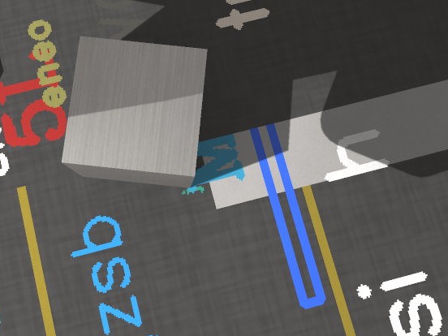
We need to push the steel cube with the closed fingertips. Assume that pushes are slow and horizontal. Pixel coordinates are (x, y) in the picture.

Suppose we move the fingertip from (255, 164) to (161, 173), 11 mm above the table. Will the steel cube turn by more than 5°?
Yes.

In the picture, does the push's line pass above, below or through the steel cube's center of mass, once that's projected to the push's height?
Below it

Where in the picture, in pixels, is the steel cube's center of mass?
(139, 118)

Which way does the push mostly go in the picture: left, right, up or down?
left
